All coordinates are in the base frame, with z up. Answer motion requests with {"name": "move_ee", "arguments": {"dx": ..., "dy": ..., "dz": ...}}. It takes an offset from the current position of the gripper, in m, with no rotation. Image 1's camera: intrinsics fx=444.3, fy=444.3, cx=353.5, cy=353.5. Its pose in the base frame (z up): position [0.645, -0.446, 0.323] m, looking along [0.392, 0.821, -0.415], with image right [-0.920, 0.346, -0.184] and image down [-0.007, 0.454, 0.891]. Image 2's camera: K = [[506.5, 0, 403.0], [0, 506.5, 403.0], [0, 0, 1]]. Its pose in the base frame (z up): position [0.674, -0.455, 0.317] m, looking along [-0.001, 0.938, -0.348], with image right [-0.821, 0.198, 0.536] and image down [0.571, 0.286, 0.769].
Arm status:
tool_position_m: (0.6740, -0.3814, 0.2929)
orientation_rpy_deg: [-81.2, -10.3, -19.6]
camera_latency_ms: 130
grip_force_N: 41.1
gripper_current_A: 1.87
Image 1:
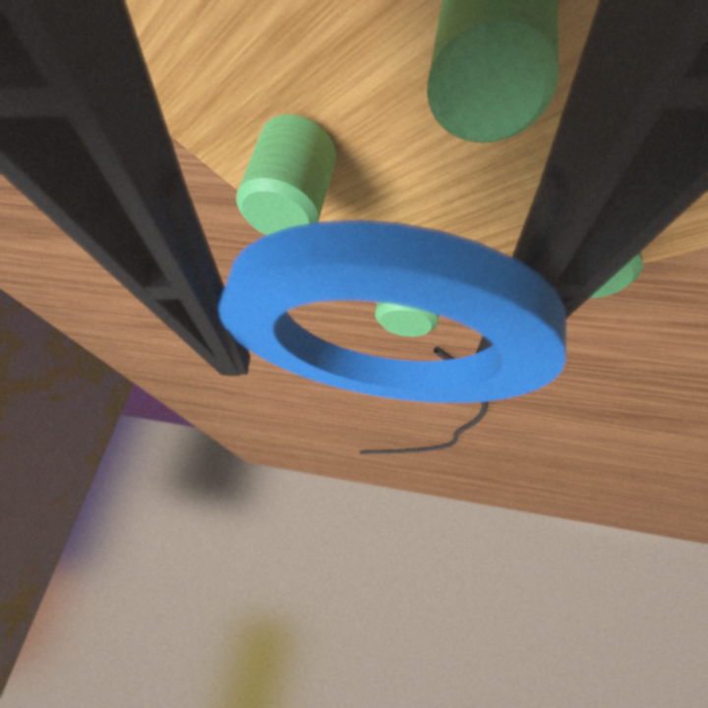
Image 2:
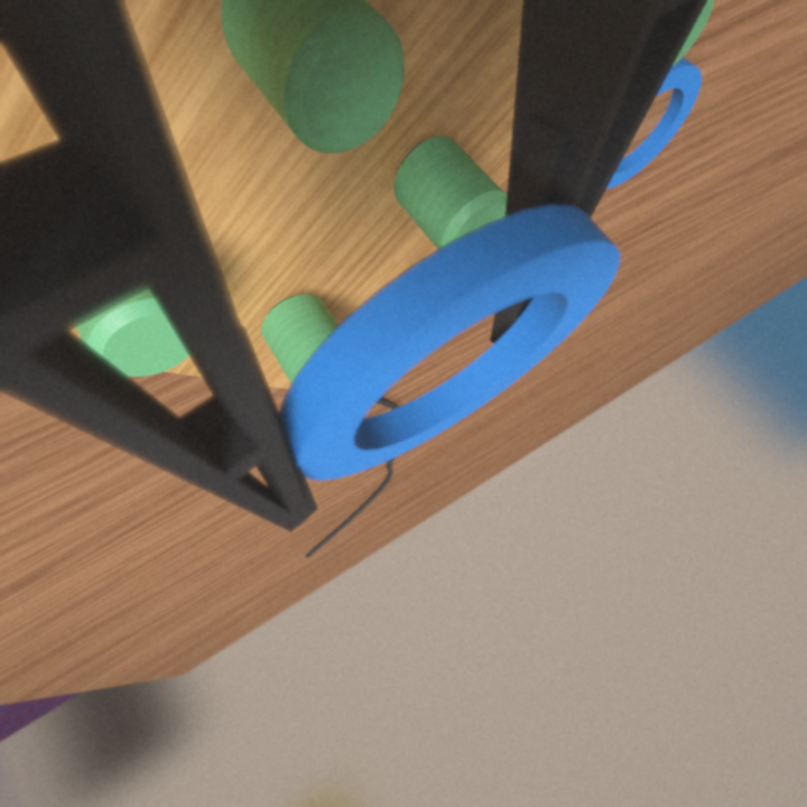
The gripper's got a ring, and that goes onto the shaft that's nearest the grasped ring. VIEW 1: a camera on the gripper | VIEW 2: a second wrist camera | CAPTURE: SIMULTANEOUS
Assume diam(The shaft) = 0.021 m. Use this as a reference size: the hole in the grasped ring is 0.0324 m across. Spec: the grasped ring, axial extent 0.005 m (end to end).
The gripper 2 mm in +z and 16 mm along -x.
{"name": "move_ee", "arguments": {"dx": -0.0160, "dy": 0.0000, "dz": 0.0020}}
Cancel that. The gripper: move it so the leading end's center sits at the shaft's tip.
{"name": "move_ee", "arguments": {"dx": -0.0123, "dy": -0.0046, "dz": -0.0401}}
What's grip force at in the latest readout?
41.1 N
